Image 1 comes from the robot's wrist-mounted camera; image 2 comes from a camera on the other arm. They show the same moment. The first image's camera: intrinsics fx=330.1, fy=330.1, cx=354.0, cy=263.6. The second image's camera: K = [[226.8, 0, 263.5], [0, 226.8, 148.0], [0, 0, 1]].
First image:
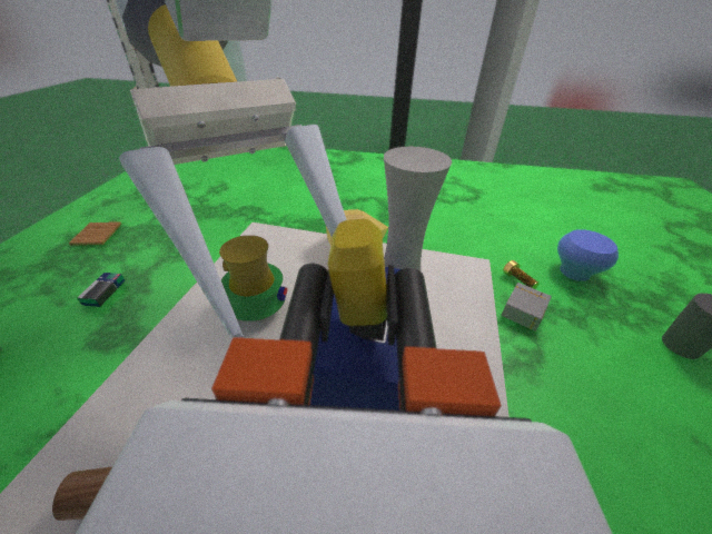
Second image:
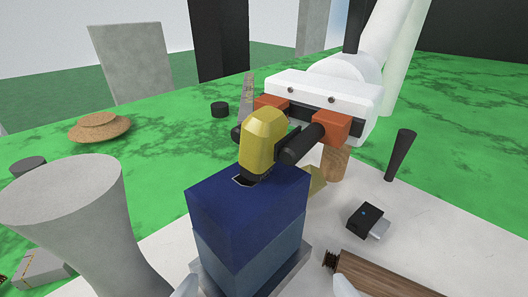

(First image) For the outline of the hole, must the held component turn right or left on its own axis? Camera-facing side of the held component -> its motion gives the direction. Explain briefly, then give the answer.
Across its bottom, its midline runs from (351,319) to (382,317)
Matched to the hole, that would run from (351,317) to (382,319)
So it's rolled about 9° right
Answer: Left
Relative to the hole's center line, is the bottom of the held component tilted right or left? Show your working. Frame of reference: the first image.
Bottom at (366,318)
30 mm back along its center line: (358,264)
If it were straight, that would be at (370,264)
The difference has a component of 11.9 px left
At about 2.66 px/mm, that's 11.9 / 2.66 = 4.5 mm
Its upper end leans asin(4.5 / 30) = 9° that way, so its bottom points right
Answer: Right
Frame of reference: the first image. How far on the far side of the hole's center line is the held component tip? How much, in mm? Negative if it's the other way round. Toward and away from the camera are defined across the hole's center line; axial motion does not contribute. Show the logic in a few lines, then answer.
The first image: bottom at (366,318), hole at (370,318)
The second image: bottom at (258,170), hole at (252,175)
Let g be the gap along the axis, d the offset away from the first image's camera, and s the offset to the right in the first image
s ≈ -1.9 mm
In the first image it looks -0.2 mm out along the axis: 0.67 g + 0.74 d + 0.01 s = -0.2
In the second image it looks 3.2 mm out along the axis: 0.76 g - 0.49 d + 0.43 s = 3.2
Solving: g = 3.2 mm, d = -3.2 mm
Answer: -3.2
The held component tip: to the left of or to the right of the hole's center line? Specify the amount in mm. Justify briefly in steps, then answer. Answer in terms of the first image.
Bottom at (366,318), hole at (370,318)
Gap along the axis ≈ 3.2 mm
Pushed straight in, it lands at (366,323)
Its miss has a component of 4.2 px left
Scale that way ≈ 2.27 px/mm
Offset = 4.2 / 2.27 = 1.9 mm
Answer: 1.9 mm left
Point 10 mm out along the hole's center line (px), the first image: (372,302)
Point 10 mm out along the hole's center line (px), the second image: (252,163)
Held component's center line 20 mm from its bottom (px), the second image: (261,147)
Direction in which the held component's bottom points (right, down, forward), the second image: [-0.13, 0.77, 0.62]
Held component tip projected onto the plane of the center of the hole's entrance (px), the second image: (258,174)
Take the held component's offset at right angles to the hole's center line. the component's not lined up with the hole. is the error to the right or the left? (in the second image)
to the right
